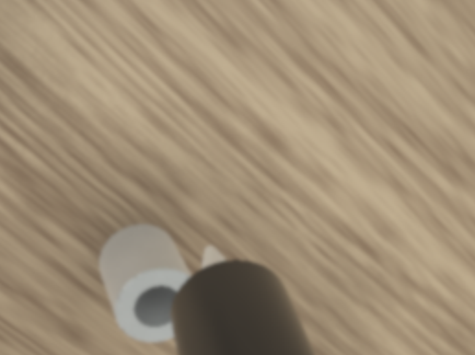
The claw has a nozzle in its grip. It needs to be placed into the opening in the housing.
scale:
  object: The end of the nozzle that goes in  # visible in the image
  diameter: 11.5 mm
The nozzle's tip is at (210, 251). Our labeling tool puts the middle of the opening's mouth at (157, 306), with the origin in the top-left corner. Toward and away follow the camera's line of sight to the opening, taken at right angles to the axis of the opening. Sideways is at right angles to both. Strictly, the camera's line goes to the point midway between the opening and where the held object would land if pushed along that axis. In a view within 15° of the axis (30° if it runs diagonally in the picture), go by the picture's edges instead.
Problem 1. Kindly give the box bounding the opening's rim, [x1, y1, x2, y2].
[133, 285, 181, 327]
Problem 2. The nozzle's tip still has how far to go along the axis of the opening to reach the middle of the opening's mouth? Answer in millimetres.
31.6 mm
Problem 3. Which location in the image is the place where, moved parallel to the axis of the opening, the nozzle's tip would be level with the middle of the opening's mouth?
(175, 194)
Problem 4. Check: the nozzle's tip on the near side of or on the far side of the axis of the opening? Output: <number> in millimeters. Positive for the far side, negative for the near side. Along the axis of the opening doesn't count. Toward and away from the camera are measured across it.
-26.1
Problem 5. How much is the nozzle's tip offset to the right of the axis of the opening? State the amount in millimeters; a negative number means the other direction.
16.0
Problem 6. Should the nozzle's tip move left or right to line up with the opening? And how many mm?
16.0 mm left
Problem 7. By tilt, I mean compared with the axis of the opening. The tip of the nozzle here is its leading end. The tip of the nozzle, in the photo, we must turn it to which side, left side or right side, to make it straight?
left
